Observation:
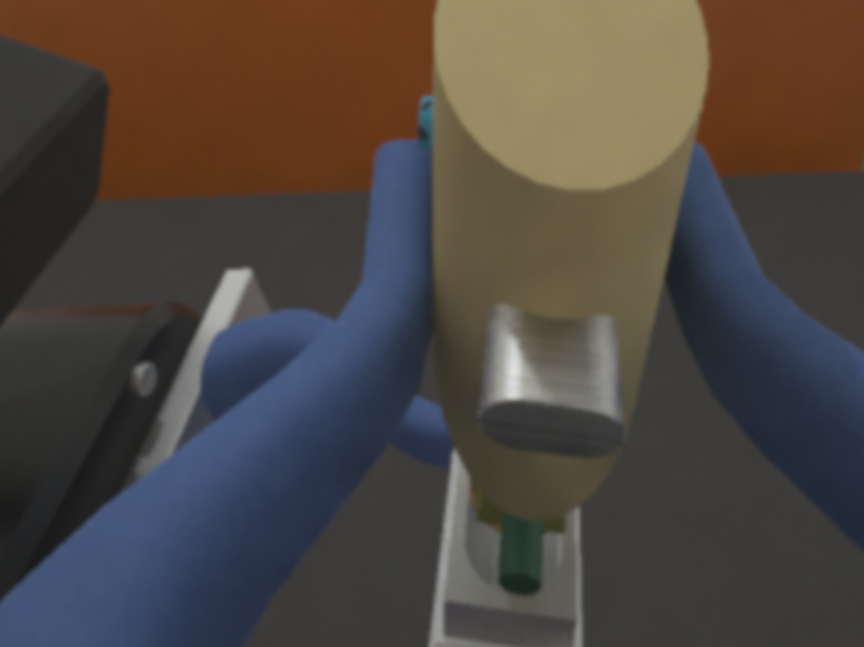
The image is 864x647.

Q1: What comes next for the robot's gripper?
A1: It's lined up and straight, so push it straight in.

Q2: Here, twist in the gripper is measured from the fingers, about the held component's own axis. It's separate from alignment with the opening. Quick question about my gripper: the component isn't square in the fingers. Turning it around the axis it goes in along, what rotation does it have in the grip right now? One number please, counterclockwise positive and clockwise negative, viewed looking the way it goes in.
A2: -8°

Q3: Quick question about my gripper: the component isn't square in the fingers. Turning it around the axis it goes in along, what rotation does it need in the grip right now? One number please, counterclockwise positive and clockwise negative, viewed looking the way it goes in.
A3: 8°

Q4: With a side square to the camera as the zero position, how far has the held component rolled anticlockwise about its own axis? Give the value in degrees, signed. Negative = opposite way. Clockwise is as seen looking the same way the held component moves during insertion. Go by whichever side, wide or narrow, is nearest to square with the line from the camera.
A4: 3
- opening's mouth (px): (515, 499)
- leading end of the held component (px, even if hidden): (518, 468)
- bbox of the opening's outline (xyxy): [464, 421, 563, 594]
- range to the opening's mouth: 11.6 cm
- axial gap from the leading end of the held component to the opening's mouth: 7 mm
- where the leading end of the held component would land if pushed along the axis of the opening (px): (515, 501)
